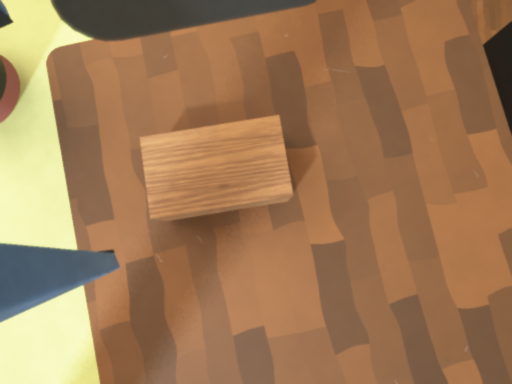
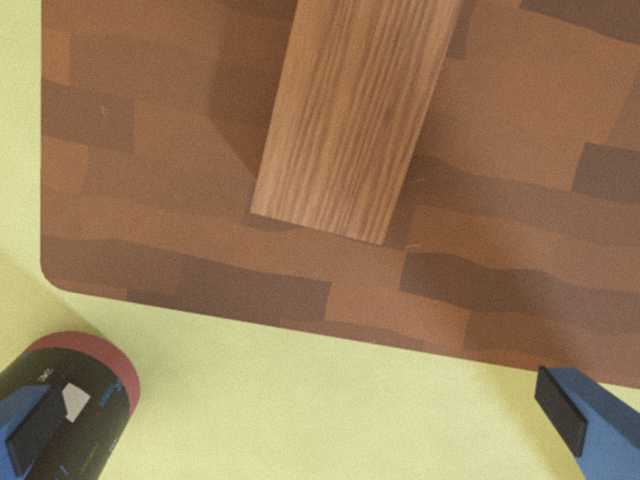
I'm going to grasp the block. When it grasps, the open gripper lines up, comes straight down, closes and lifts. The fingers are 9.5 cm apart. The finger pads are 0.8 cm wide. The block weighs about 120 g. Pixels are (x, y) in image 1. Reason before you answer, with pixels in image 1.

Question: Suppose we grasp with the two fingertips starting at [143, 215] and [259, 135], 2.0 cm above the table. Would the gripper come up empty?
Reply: Way in: a finger hits the block at [263, 130].
Answer: Yes.
